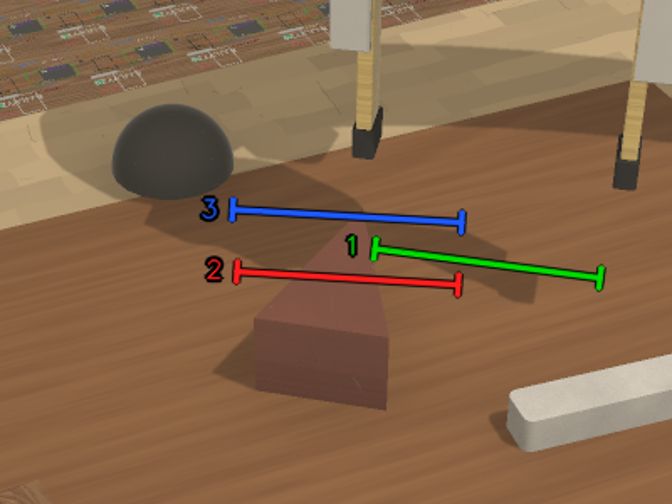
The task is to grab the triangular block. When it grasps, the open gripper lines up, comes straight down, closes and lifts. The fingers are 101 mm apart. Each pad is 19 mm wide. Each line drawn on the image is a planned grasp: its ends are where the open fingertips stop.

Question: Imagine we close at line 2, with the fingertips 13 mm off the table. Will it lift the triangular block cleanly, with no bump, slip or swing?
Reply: Yes
